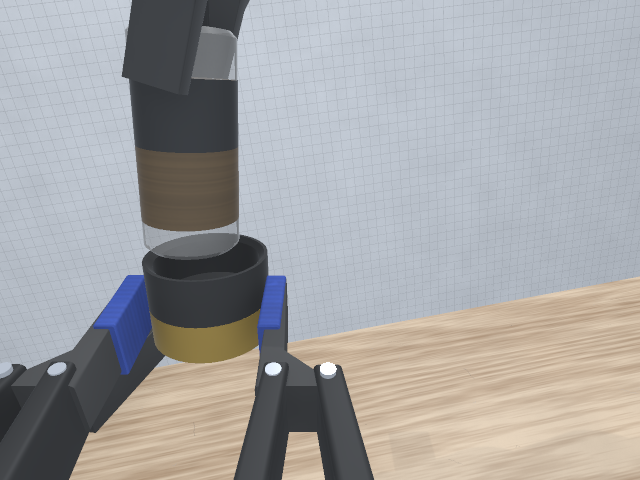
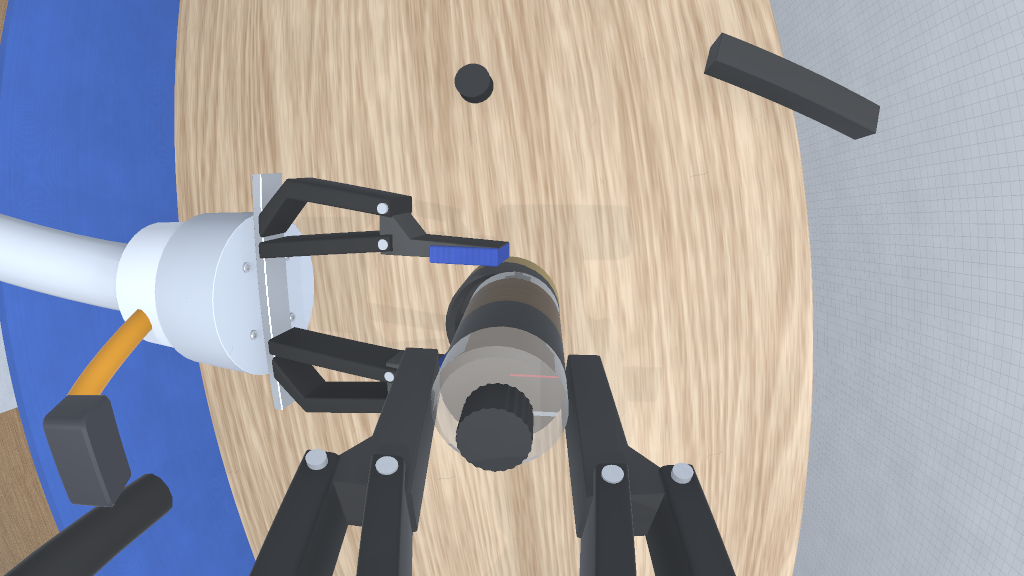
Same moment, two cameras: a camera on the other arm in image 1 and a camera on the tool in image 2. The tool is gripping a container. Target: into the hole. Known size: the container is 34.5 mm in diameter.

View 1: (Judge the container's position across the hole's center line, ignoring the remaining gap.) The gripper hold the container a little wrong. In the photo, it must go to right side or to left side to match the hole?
Right side
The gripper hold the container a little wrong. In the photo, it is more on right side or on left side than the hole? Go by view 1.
Left side
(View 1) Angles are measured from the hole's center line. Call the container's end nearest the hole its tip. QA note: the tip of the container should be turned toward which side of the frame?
Right
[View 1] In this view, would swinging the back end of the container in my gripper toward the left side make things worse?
No
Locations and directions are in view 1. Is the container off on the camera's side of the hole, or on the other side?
the other side
